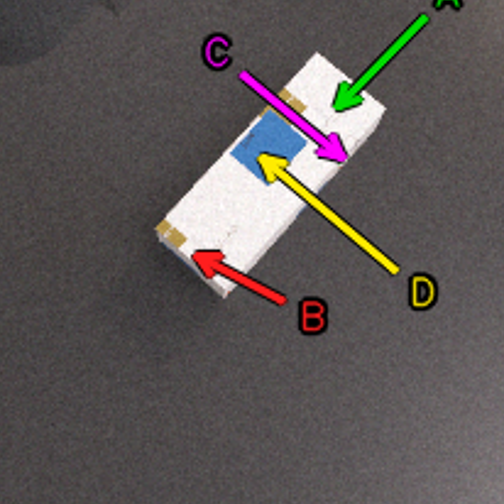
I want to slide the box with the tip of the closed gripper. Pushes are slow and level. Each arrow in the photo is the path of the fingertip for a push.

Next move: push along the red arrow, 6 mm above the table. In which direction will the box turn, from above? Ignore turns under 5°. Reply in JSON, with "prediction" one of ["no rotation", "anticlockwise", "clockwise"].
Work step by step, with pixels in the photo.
The push goes from [282, 300] to [197, 256].
In the photo, it goes mostly left.
The center of mass is at [270, 176]. Projected to the push's height, it's at [269, 180].
The push's line passes below the center of mass.
Pushing left, below the center of mass, turns it clockwise.
Answer: {"prediction": "clockwise"}
